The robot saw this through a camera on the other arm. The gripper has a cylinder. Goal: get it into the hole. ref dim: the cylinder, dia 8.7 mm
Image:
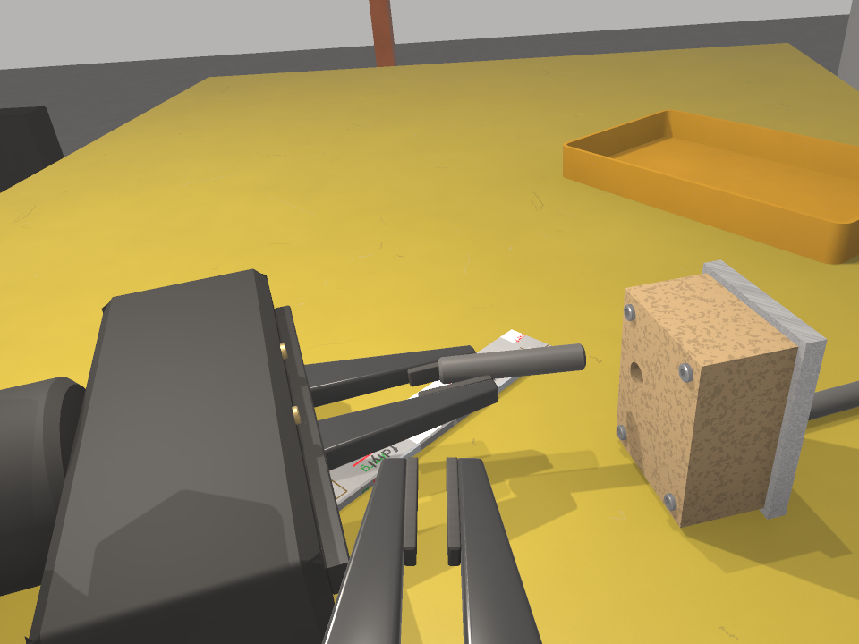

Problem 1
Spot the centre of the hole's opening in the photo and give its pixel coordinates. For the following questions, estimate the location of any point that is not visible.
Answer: x=636, y=376
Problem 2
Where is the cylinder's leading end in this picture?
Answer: x=583, y=356
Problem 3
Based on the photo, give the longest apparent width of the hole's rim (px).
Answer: 29
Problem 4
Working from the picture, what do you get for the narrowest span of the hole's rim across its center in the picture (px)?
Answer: 11
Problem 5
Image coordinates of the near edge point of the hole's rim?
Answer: x=642, y=375
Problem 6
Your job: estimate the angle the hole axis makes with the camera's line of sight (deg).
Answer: 67
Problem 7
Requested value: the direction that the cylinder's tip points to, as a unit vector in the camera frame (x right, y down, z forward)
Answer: [1.00, -0.10, 0.02]
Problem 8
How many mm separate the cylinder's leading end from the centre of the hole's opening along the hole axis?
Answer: 13 mm
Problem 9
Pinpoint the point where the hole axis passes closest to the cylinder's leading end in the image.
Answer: x=598, y=383
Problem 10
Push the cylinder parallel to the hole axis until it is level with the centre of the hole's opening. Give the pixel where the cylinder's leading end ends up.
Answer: x=620, y=349
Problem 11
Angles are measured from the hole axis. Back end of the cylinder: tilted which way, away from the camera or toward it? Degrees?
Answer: Away from the camera, 6°
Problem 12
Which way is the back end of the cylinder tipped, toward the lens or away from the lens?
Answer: Away from the lens
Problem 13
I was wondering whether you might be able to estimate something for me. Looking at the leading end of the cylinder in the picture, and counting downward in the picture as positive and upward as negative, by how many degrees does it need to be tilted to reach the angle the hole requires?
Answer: -6°
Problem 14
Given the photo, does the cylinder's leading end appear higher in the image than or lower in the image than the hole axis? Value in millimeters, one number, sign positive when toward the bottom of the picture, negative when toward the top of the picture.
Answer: -9
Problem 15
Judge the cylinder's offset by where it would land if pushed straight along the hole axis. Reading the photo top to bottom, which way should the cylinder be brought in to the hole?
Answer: Toward the bottom
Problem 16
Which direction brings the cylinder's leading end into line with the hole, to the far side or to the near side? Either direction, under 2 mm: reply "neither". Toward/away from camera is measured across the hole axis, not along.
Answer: near side
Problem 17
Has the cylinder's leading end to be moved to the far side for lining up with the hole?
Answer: no
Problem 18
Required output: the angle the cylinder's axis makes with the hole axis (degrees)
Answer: 8
